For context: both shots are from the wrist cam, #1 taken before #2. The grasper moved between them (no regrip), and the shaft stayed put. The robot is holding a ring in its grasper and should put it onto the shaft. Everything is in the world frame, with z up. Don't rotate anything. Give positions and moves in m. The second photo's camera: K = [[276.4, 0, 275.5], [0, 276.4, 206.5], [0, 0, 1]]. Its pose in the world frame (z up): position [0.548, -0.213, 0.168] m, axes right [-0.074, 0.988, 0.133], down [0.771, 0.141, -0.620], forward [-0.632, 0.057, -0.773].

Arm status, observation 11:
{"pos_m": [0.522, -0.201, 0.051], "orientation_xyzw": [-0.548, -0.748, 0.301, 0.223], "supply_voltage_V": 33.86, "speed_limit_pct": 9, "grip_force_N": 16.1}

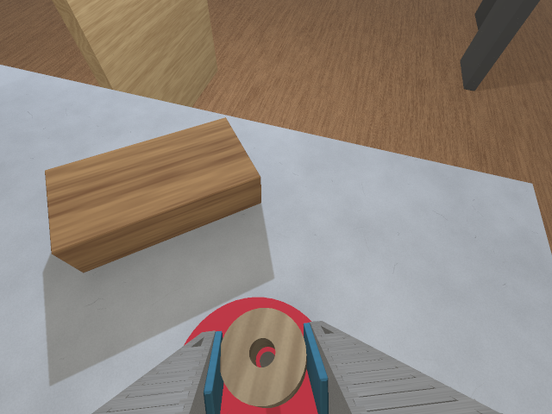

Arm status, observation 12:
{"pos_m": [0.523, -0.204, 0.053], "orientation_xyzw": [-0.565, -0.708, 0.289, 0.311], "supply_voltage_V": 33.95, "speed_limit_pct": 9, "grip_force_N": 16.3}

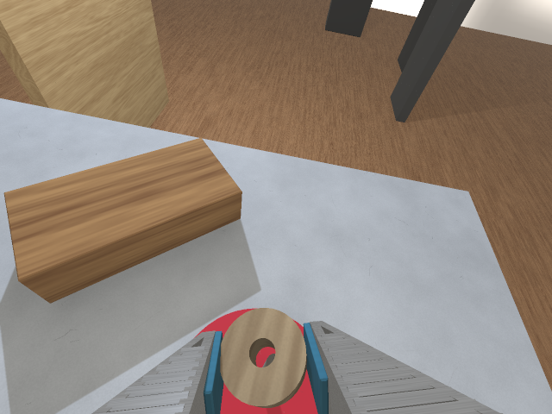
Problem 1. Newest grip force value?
16.3 N
